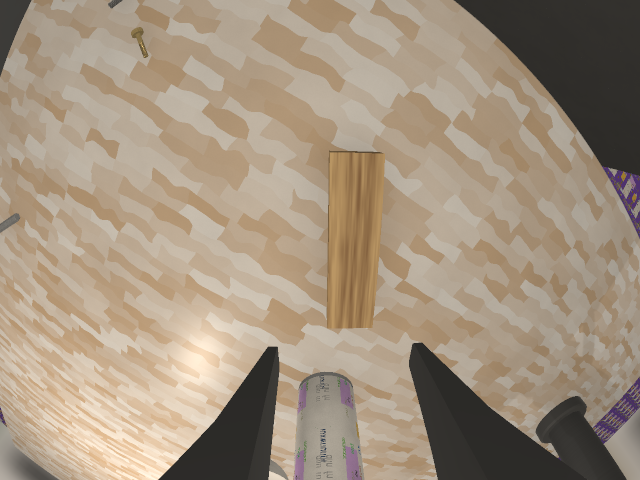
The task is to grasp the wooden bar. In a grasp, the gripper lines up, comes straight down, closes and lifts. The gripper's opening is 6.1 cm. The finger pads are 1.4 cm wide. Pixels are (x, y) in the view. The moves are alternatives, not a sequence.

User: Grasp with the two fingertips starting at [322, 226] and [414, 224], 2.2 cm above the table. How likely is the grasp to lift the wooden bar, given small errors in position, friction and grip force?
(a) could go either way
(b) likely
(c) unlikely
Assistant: c

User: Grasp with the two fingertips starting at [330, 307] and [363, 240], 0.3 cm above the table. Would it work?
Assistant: No

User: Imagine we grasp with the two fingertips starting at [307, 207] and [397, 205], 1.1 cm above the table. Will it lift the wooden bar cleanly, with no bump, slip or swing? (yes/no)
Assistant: yes

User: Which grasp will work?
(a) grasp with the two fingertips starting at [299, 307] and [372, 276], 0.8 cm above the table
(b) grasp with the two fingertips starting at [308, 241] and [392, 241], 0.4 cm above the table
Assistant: (b)

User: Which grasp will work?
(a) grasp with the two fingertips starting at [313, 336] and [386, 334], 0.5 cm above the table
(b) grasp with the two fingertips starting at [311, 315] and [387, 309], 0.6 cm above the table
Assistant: (b)

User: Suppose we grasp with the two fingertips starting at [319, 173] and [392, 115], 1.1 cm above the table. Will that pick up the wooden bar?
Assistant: No
